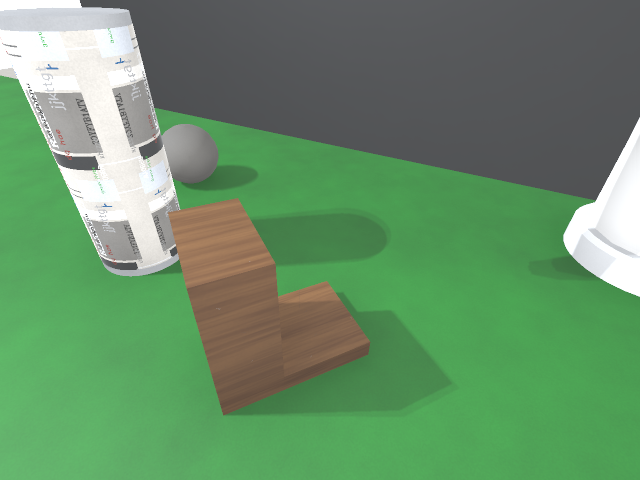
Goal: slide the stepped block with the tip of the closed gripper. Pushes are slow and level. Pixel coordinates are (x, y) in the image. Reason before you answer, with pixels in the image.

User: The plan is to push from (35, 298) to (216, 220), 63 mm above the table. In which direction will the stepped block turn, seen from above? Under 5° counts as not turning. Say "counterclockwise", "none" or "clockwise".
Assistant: Center of mass: (246, 311)
Looking along the push, its line passes 25 mm left of the center of mass.
Pushing on the left turns it clockwise.
Answer: clockwise
